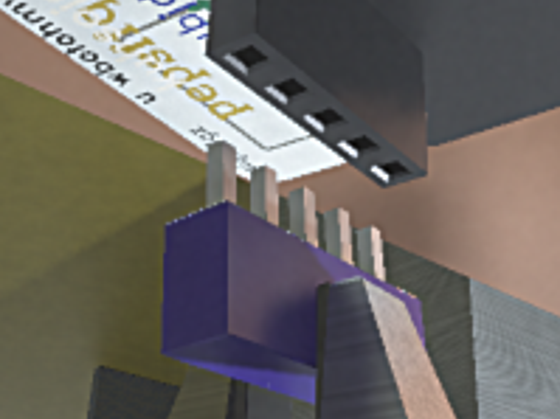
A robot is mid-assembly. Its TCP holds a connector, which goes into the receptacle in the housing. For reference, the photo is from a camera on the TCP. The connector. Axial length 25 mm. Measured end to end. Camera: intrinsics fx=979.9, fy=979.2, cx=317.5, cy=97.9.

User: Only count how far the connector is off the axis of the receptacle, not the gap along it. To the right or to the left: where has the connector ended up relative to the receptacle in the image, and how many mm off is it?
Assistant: To the left, 3.0 mm

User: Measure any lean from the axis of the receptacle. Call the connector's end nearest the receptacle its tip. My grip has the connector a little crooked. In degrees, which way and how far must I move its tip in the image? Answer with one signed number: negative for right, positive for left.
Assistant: -5°

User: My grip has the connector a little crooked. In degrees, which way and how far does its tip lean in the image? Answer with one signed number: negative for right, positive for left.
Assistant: 5°

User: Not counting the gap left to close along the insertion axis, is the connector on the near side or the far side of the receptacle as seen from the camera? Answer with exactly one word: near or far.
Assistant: far

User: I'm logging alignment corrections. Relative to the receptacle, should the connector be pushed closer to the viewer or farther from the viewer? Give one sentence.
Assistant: It should be pushed closer to the viewer.

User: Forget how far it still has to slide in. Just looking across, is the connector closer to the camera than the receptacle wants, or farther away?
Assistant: farther away
